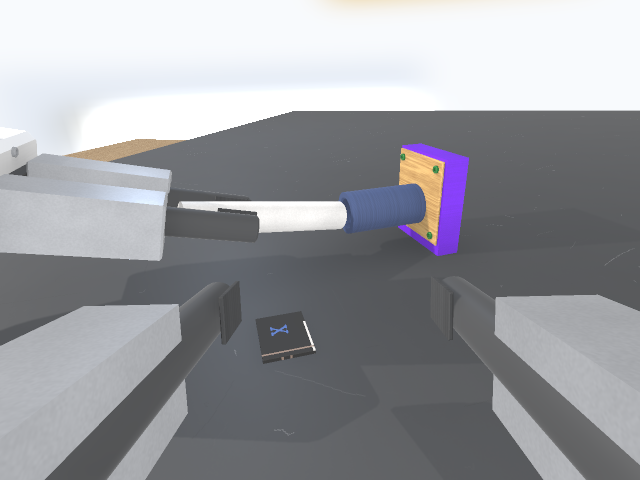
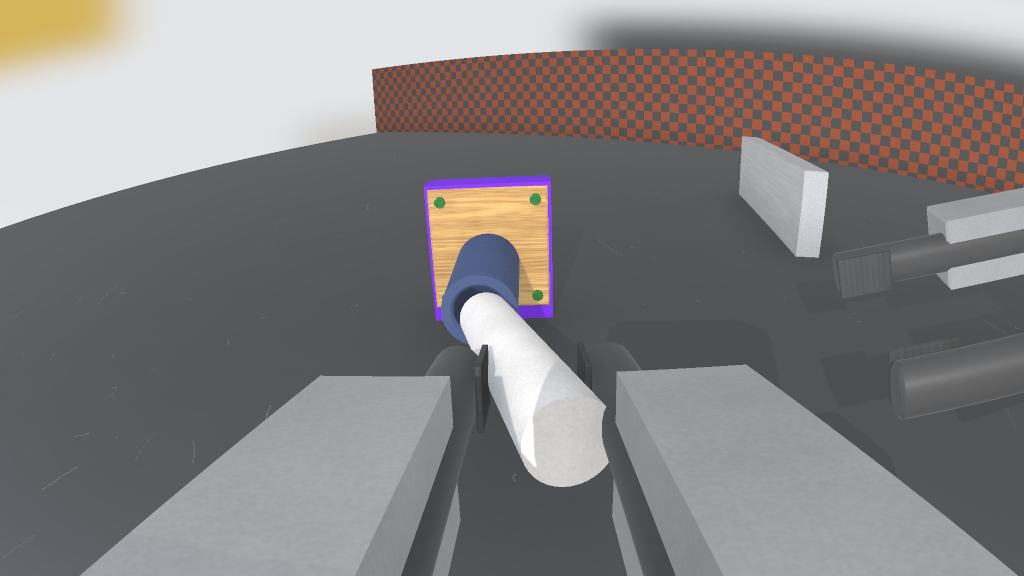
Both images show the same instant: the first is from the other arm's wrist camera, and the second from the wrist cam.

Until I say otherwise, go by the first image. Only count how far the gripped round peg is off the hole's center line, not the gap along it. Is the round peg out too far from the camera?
No
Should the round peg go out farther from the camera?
Yes
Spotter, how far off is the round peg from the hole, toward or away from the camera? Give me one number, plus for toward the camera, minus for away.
+3 mm
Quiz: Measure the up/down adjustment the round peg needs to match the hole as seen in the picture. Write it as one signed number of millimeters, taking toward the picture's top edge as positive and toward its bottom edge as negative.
+1 mm
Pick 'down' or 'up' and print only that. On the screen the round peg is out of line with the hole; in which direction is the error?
down
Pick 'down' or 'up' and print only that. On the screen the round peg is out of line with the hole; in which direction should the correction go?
up
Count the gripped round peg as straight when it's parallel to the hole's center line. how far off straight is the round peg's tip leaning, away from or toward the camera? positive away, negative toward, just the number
+16°
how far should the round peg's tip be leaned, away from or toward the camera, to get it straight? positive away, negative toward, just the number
-16°
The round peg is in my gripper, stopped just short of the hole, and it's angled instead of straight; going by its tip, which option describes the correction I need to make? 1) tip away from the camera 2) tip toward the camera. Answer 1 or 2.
2
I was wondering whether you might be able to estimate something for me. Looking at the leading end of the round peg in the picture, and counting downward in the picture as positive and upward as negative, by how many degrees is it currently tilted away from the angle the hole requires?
+6°
